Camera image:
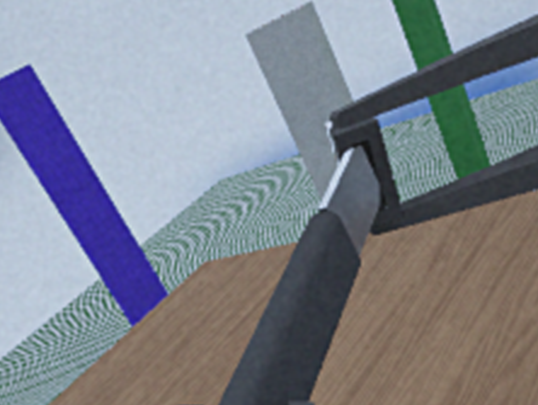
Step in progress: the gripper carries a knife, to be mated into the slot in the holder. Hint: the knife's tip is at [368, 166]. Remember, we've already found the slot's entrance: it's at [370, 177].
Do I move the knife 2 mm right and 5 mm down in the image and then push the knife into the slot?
No. Tilt the knife's rear end 18° right and 22° up in the image, pivoting on its tip. Roll it 6° clockwise, as seen from its rear end. Then make that move, and slide it straight in.
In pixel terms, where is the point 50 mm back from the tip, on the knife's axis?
[323, 269]
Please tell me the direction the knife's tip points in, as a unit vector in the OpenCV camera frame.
[0.30, -0.70, 0.65]
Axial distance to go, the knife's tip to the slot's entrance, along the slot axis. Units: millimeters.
Can't tell exactly from nearly end-on: about 0 to 20 mm. A look from the side would help.
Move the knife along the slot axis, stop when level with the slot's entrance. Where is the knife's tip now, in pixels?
[365, 162]
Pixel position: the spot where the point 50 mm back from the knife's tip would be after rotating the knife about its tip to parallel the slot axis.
[393, 196]
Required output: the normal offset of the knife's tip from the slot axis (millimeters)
5 mm
